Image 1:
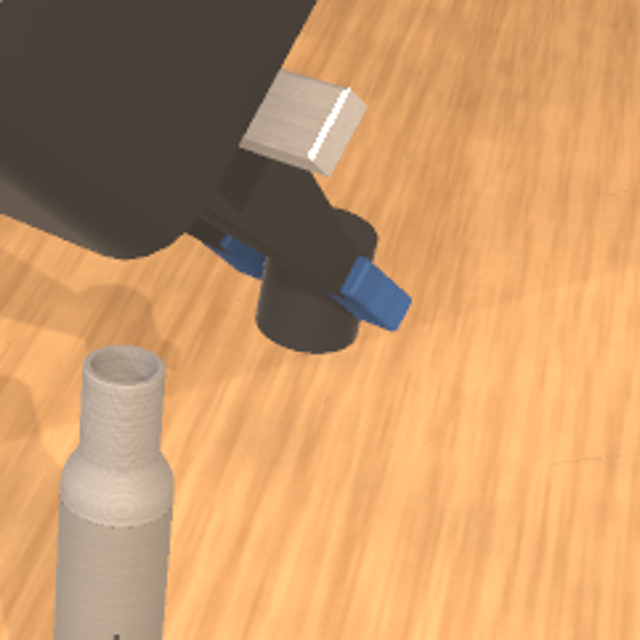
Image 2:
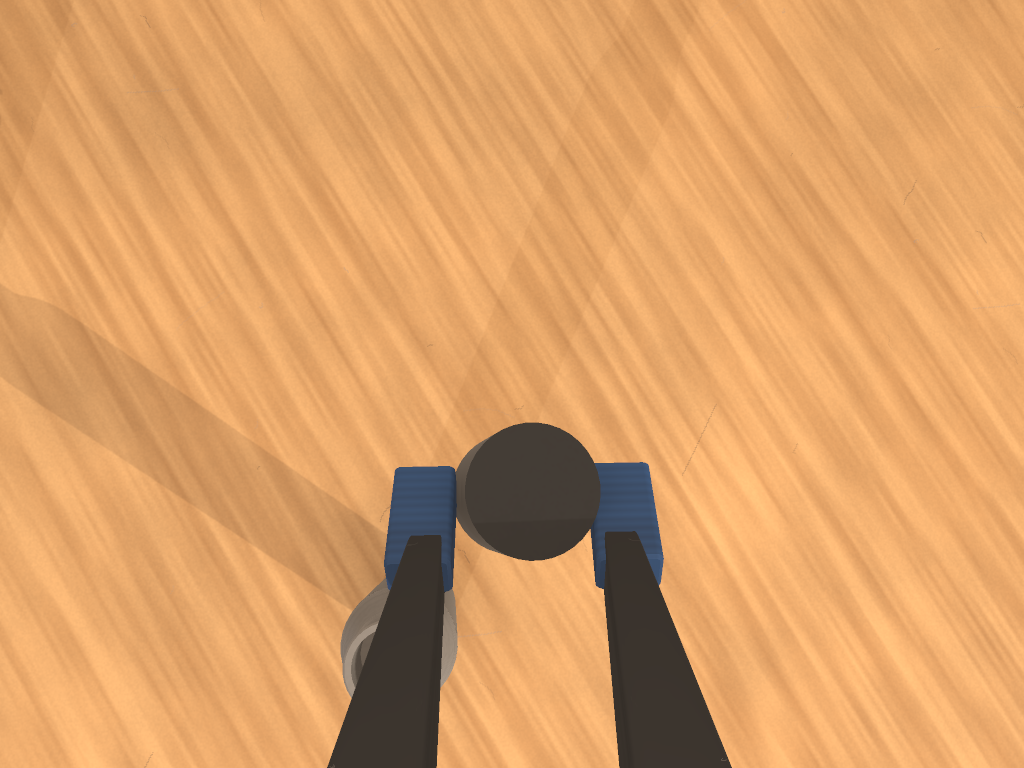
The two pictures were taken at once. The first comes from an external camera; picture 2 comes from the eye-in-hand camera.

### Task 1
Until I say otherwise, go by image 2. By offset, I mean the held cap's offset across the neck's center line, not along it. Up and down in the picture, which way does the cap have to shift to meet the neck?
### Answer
Down
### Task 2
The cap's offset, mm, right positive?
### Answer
19 mm
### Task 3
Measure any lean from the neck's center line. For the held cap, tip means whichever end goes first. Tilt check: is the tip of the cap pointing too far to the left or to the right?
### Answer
left
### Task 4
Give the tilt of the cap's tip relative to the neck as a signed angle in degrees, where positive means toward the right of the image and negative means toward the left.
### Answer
-5°
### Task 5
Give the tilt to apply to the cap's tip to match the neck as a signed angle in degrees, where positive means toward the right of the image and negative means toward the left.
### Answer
+5°
